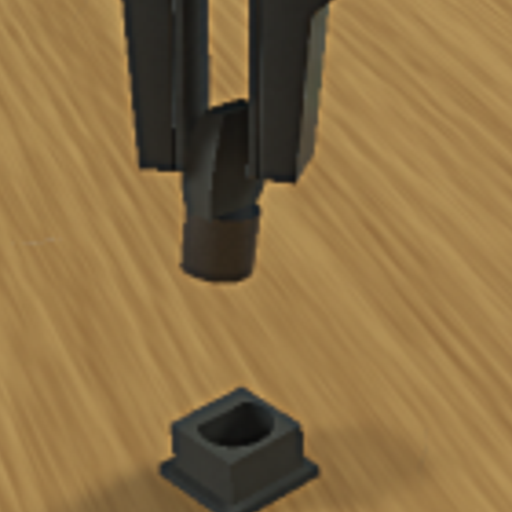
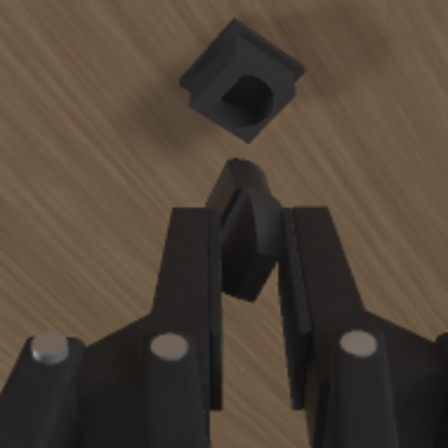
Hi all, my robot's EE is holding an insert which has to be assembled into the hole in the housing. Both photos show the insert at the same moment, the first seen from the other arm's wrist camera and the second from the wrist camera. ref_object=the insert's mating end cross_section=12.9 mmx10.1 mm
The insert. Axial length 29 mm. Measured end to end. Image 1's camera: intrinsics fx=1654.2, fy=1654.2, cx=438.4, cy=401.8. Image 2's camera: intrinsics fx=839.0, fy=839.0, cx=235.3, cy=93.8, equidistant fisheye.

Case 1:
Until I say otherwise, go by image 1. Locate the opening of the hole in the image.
[236, 423]

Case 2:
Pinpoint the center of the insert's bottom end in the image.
[216, 268]

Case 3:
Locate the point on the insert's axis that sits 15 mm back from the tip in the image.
[224, 185]

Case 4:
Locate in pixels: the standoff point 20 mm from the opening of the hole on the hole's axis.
[229, 330]

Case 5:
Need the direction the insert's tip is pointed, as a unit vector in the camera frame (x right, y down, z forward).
[-0.16, 0.88, 0.46]

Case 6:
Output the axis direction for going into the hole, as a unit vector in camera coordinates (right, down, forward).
[-0.02, 0.81, 0.58]

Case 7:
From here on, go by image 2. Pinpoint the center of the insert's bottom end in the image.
[233, 186]

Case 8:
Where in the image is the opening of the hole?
[242, 101]

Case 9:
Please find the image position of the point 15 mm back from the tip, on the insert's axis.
[244, 231]

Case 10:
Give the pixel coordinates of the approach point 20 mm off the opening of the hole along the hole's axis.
[243, 157]

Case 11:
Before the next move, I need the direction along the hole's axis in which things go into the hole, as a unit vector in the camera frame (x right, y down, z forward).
[-0.01, -0.56, 0.83]

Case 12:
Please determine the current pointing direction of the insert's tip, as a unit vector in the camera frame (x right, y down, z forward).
[-0.13, -0.42, 0.90]

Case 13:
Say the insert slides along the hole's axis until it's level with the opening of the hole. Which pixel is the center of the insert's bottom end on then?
[232, 94]

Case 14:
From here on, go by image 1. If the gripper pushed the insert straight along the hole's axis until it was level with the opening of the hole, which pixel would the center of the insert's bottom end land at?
[226, 416]

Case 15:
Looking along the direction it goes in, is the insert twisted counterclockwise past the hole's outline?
Yes.

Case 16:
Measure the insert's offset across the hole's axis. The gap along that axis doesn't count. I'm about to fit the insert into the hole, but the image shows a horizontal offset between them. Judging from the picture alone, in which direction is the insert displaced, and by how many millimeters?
Left, 1.6 mm.

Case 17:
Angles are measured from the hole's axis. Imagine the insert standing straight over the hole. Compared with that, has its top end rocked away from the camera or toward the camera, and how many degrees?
Away from the camera, 6.9 degrees.

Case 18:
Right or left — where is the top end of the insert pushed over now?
It is pushed over to the right.

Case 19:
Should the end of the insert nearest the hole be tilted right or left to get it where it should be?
right

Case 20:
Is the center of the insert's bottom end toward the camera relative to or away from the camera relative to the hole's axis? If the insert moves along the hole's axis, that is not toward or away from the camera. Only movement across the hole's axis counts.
Away

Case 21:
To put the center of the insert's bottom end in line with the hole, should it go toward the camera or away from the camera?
Toward

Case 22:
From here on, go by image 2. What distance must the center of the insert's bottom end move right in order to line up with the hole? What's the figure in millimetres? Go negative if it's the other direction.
2.1

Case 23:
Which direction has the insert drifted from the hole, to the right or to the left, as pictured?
It has drifted to the left.

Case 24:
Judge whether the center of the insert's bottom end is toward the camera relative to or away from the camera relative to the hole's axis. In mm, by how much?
Toward, 1.9 mm

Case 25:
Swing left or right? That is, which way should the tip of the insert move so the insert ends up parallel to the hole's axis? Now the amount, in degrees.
Right, 7.2°

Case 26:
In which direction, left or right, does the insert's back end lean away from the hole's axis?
Right
